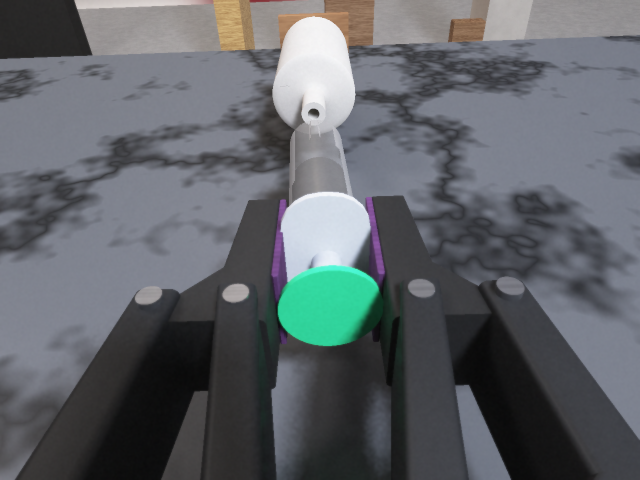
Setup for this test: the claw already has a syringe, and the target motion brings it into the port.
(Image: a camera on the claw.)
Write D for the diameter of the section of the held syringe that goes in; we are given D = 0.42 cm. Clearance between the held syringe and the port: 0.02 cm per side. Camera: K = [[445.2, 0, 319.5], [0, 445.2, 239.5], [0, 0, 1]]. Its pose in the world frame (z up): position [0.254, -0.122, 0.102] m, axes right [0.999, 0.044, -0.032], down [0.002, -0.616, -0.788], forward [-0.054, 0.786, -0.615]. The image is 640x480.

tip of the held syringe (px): (314, 123)
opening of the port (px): (313, 113)
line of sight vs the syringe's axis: 22°
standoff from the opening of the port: 14.3 mm
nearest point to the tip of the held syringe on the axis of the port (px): (313, 128)
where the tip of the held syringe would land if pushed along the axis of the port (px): (314, 108)
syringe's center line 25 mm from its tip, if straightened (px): (313, 154)

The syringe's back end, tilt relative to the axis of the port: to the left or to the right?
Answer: right

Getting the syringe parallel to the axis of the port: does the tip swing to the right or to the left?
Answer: right

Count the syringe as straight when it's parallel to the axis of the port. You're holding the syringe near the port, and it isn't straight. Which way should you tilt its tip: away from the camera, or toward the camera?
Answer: toward

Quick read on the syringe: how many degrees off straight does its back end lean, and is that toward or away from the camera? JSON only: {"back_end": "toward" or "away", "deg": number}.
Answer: {"back_end": "toward", "deg": 2}

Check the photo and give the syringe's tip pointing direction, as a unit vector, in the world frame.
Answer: [-0.09, 1.00, -0.03]

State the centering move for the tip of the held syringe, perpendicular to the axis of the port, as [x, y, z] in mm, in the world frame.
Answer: [-0.3, 0.0, -2.1]

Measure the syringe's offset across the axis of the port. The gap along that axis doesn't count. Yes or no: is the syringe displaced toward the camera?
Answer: Yes

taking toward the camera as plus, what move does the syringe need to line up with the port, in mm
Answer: -2.1 mm

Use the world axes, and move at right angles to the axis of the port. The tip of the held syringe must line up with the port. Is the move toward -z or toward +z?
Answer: -z
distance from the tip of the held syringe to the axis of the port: 2.1 mm
